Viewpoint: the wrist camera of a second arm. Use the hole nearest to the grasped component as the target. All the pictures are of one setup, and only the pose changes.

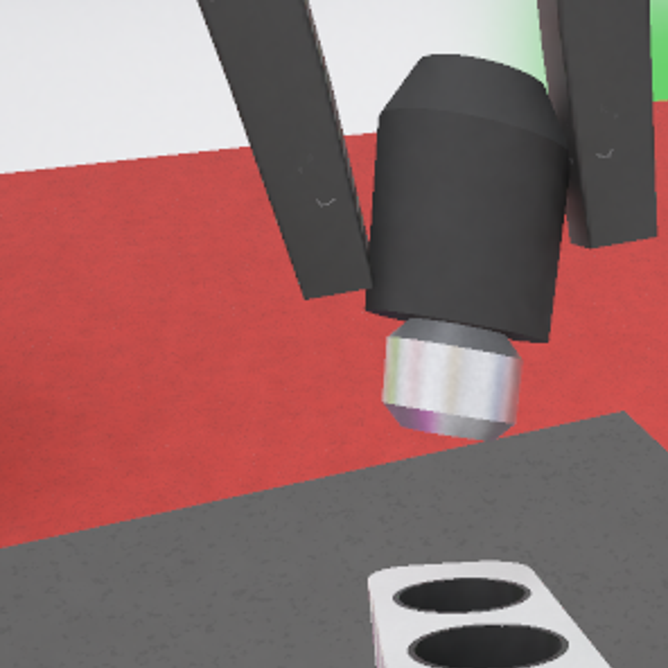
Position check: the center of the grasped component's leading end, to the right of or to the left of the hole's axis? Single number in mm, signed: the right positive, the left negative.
-1
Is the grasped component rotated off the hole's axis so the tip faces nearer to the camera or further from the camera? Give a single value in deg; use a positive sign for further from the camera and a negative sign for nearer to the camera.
-5
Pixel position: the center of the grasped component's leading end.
(447, 433)
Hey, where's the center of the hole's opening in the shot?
(462, 594)
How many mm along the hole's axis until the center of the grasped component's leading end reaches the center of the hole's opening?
24 mm

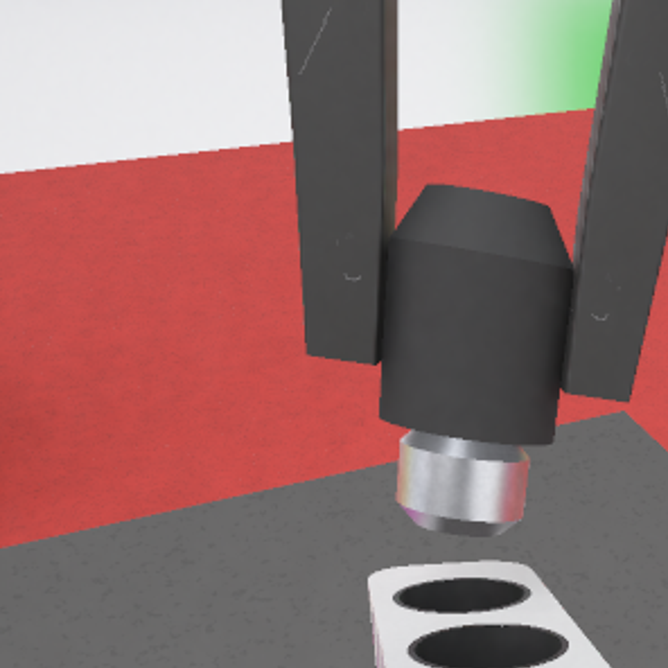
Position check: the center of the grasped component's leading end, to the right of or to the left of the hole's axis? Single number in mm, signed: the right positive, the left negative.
0
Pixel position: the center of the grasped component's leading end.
(458, 526)
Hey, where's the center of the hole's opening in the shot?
(462, 594)
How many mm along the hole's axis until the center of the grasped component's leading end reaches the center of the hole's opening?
10 mm
